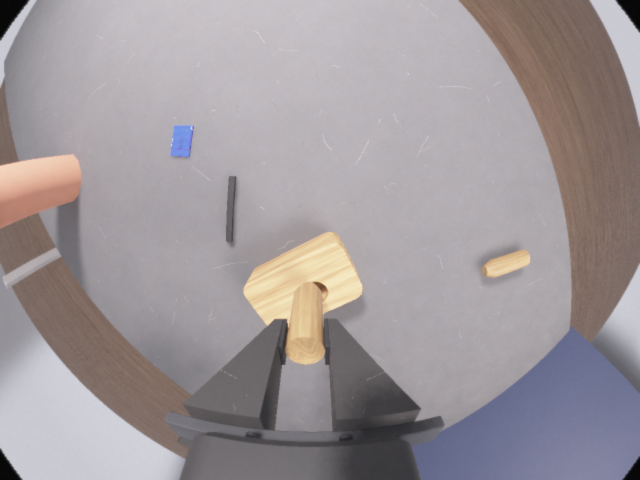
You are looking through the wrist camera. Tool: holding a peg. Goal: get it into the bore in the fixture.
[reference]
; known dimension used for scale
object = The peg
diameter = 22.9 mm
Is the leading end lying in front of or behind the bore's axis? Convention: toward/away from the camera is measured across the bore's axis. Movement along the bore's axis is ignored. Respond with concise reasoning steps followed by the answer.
Leading end at (308,287), bore at (315,293)
Gap along the axis ≈ 11.1 mm
Pushed straight in, it lands at (308,281)
Its miss has a component of 11.1 px toward the viewer
Scale that way ≈ 0.96 px/mm
Offset = 11.1 / 0.96 = 11.6 mm
So: In front
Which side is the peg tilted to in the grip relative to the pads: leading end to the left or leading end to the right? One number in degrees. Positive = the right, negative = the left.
0
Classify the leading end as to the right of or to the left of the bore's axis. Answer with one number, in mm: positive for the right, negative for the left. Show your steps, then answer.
Leading end at (308,287), bore at (315,293)
Gap along the axis ≈ 11.1 mm
Pushed straight in, it lands at (308,281)
Its miss has a component of 6.5 px to the left
Scale that way ≈ 1.11 px/mm
Offset = 6.5 / 1.11 = 5.9 mm
So: -5.9
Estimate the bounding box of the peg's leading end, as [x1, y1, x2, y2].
[301, 281, 316, 294]
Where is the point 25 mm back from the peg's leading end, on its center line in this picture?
(307,304)
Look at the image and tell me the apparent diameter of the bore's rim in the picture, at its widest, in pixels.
26
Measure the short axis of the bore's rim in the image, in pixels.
23
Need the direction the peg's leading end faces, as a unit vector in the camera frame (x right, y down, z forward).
[-0.02, -0.33, 0.95]
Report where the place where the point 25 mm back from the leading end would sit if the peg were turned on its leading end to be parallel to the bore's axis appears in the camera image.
(307,304)
